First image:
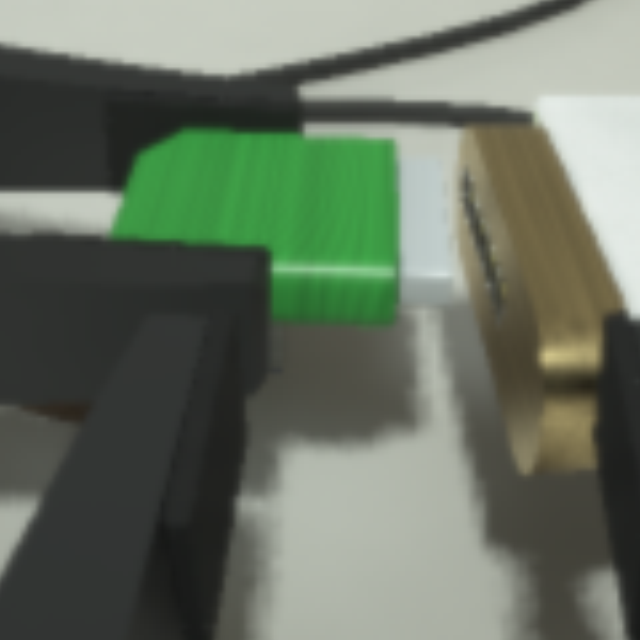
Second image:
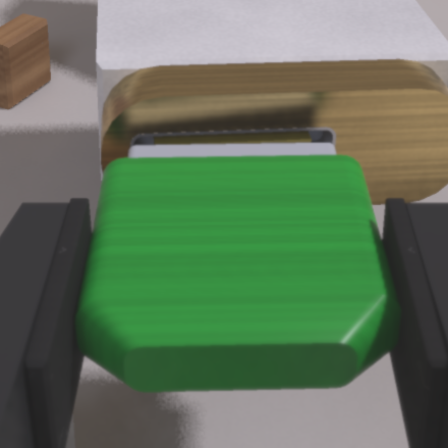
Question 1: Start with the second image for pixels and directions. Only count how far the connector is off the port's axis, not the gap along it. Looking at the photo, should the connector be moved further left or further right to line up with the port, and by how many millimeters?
Further right, 0.7 mm

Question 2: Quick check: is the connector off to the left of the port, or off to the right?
It's off to the left.

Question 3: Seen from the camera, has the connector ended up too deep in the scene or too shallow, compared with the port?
Too shallow

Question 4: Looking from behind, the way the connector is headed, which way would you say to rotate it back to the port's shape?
Clockwise.

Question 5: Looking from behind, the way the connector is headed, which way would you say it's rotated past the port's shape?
Counterclockwise.

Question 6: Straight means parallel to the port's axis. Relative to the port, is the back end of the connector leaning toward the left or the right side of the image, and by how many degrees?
Toward the left side, 5 degrees

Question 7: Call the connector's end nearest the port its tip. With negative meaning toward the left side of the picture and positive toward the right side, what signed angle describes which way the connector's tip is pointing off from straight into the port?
+5°

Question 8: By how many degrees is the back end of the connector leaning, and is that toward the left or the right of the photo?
5°, toward the left.
